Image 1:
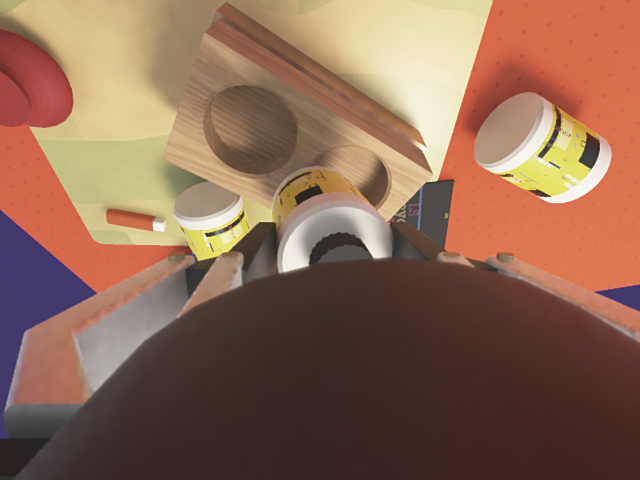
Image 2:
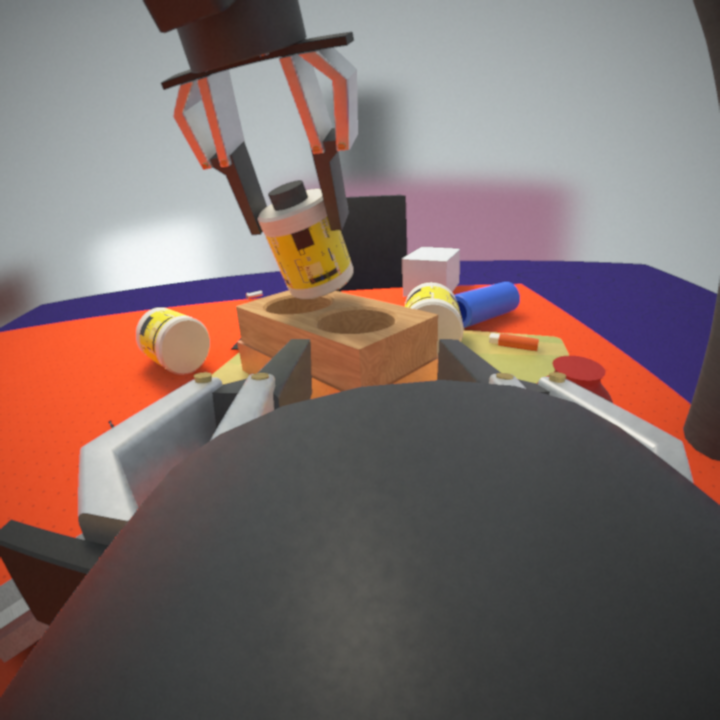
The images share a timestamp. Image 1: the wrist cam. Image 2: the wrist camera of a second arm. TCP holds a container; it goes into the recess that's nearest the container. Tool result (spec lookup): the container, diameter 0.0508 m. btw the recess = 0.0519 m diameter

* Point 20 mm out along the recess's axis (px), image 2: (295, 277)
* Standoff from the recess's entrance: 16.0 mm
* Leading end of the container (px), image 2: (321, 281)
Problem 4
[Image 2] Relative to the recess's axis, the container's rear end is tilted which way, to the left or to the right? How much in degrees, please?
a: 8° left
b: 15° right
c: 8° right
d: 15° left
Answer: d
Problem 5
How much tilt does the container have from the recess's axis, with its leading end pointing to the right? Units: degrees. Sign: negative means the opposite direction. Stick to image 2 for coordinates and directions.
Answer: 15
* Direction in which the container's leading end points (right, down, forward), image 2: [0.28, 0.73, 0.62]
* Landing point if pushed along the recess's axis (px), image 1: (315, 192)
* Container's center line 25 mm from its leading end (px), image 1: (322, 224)
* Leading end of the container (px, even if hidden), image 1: (314, 208)
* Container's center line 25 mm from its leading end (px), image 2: (310, 252)
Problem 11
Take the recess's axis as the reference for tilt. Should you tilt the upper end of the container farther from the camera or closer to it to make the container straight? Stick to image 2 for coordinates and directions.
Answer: farther
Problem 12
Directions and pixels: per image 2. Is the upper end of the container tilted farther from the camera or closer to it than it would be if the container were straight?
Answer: closer
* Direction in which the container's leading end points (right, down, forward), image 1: [-0.16, -0.41, 0.90]
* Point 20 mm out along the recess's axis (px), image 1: (348, 206)
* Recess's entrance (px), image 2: (298, 303)
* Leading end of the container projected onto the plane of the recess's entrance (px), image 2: (323, 301)
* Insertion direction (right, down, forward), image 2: [0.05, 0.91, 0.42]
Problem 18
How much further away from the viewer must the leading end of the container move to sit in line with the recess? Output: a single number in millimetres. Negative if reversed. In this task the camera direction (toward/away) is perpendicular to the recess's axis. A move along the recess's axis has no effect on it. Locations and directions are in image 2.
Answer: 3.1
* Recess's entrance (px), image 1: (346, 186)
